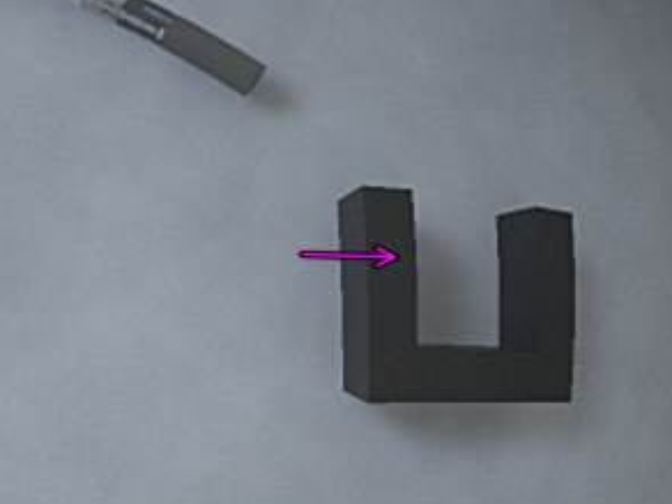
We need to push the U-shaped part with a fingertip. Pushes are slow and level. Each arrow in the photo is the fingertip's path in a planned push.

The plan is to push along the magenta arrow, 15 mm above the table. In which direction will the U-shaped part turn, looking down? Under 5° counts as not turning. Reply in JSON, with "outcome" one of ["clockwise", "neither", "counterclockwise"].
{"outcome": "clockwise"}
